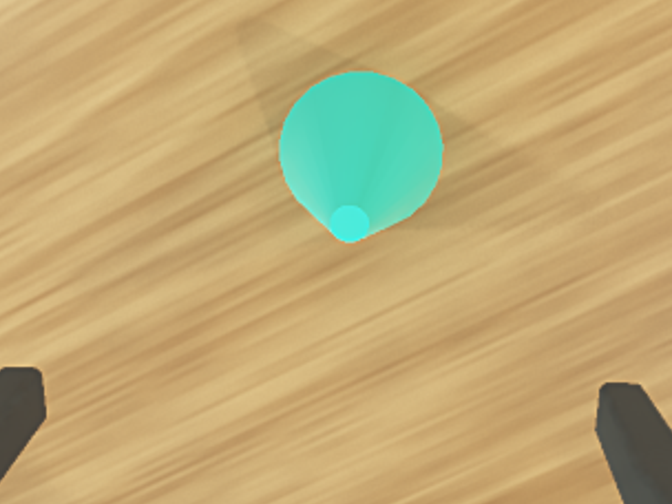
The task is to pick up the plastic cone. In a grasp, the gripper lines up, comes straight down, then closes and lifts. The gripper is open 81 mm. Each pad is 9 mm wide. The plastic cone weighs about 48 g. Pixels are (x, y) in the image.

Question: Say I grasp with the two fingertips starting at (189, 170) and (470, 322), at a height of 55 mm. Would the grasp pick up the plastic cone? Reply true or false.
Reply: false
